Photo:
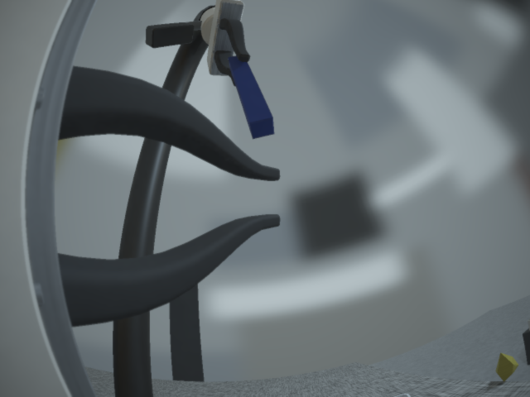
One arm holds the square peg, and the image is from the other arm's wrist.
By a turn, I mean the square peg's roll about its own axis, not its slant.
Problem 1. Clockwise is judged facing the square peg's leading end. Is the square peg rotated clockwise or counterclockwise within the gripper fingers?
Counterclockwise

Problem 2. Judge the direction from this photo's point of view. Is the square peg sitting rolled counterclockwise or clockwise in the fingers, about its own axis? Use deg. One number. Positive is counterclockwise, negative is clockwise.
20
